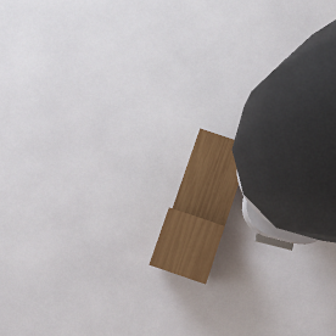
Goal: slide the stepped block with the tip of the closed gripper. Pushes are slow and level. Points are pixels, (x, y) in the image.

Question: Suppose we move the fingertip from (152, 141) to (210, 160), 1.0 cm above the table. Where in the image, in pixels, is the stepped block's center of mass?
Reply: (197, 220)

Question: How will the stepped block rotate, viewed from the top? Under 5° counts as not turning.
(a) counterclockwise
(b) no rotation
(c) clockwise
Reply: c
